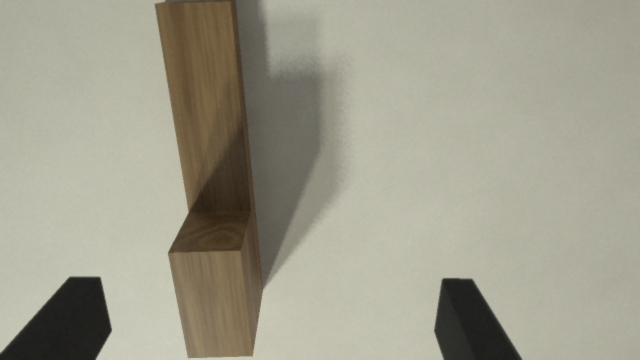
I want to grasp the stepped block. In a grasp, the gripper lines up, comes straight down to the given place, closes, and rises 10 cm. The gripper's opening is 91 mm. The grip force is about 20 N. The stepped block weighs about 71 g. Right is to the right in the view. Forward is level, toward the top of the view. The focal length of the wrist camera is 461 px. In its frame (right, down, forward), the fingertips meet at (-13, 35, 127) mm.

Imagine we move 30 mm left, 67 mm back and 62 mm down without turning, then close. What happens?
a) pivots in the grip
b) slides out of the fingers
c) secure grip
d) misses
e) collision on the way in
c
